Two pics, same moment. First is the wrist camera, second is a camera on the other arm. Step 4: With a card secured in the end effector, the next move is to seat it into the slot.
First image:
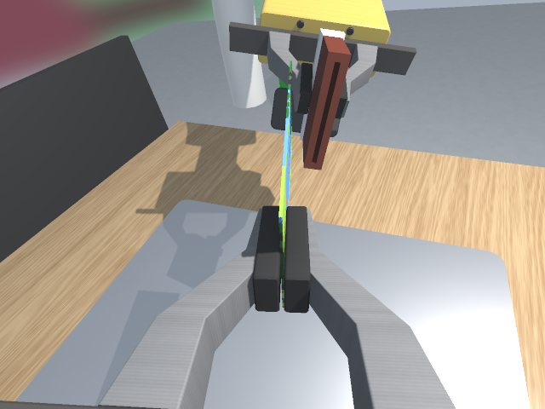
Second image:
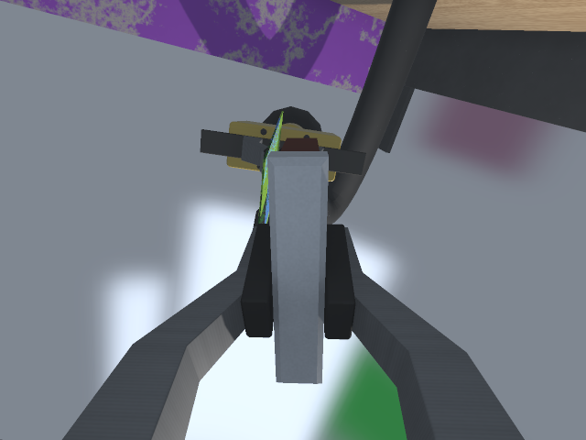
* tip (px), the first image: (290, 116)
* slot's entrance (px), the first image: (324, 118)
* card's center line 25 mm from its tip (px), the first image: (289, 147)
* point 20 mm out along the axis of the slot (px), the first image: (327, 136)
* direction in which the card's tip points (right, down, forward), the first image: [0.07, -0.75, 0.66]
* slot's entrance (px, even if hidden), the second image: (301, 222)
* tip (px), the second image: (259, 220)
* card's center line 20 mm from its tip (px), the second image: (265, 198)
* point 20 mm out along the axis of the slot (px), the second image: (302, 205)
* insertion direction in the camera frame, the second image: [-0.05, 0.36, -0.93]
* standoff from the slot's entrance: 9.2 mm
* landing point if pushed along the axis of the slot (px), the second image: (255, 228)
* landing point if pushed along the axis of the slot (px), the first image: (291, 108)
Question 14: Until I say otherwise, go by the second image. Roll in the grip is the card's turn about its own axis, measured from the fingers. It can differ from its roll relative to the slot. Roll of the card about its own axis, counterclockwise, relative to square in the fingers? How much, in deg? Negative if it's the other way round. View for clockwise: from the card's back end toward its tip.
+0.1
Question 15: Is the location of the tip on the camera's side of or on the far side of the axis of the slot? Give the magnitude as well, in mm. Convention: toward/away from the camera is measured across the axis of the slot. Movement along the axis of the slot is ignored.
7.0 mm to the far side
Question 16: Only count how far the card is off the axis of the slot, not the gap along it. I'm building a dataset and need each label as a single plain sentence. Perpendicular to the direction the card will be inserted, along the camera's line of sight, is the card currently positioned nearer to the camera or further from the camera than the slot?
It is positioned further from the camera.
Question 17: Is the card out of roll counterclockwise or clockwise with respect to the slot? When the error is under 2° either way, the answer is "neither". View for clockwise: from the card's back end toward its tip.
counterclockwise
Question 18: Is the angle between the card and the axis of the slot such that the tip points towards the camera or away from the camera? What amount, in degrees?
8.8° away
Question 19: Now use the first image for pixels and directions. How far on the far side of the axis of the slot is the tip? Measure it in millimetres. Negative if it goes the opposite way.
-7.3
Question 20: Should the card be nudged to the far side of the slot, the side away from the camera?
Yes
